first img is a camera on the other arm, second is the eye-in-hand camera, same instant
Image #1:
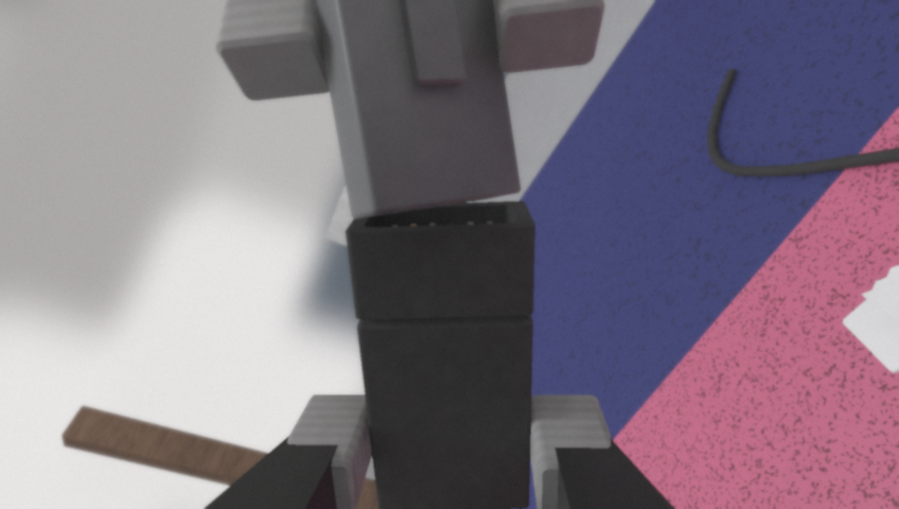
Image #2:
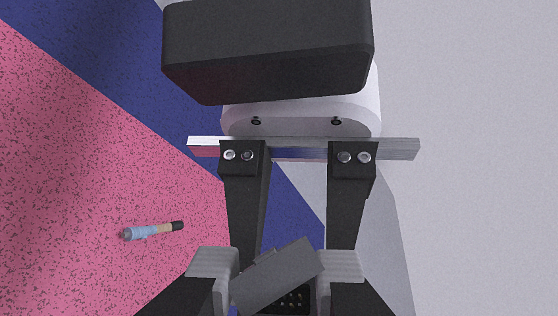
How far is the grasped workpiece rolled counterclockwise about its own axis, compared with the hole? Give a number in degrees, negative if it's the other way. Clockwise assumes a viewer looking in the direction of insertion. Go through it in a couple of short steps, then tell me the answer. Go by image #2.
Across its leading end, its midline runs from (249, 282) to (303, 249)
Matched to the hole, that would run from (245, 264) to (307, 266)
So it's rolled about 32° counterclockwise
So: 32
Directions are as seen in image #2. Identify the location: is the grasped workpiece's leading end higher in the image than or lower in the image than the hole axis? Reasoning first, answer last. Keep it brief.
Leading end at (276, 265), hole at (277, 298)
Gap along the axis ≈ 3.6 mm
Pushed straight in, it lands at (278, 268)
Its miss has a component of 29.9 px up in the image
Scale that way ≈ 3.64 px/mm
Offset = 29.9 / 3.64 = 8.2 mm
So: Higher
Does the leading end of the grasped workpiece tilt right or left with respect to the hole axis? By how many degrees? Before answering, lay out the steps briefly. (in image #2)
Leading end at (276, 265)
20 mm back along its center line: (275, 273)
If it were straight, that would be at (265, 247)
The difference has a component of 9.7 px right
At about 4.28 px/mm, that's 9.7 / 4.28 = 2.3 mm
Its tail end leans asin(2.3 / 20) = 7° that way, so its leading end points left
So: Left, 7°
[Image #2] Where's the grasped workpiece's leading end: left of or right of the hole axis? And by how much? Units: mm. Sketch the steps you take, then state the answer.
Leading end at (276, 265), hole at (277, 298)
Gap along the axis ≈ 3.6 mm
Pushed straight in, it lands at (278, 268)
Its miss has a component of 0.8 px right
Scale that way ≈ 3.39 px/mm
Offset = 0.8 / 3.39 = 0.2 mm
So: Right, 0.2 mm
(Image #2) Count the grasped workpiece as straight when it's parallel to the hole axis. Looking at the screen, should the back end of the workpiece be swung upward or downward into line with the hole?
upward
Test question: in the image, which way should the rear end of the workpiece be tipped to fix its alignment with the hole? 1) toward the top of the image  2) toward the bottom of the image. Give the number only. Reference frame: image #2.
1
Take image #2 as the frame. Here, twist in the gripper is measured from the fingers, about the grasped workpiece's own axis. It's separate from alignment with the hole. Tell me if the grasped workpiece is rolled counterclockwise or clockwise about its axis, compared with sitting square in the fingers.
Counterclockwise
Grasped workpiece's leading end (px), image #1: (438, 205)
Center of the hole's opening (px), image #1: (441, 215)
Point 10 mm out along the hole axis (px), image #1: (437, 135)
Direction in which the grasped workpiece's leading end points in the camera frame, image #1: [0.16, 0.98, 0.07]
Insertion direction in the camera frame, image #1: [0.04, 0.93, 0.36]
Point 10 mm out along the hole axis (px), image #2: (272, 293)
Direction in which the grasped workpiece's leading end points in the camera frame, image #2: [0.00, 0.25, 0.97]
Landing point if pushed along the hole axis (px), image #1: (440, 236)
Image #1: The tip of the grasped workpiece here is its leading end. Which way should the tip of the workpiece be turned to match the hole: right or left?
Left
